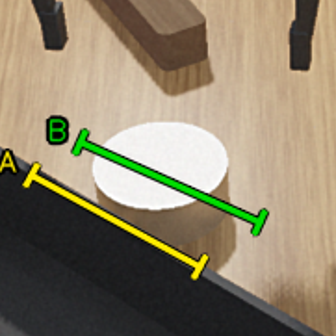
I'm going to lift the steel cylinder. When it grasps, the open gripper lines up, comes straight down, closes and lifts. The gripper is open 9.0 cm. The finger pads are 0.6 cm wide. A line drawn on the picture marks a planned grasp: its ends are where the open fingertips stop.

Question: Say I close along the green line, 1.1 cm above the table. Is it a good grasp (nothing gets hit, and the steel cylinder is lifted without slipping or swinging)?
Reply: Yes
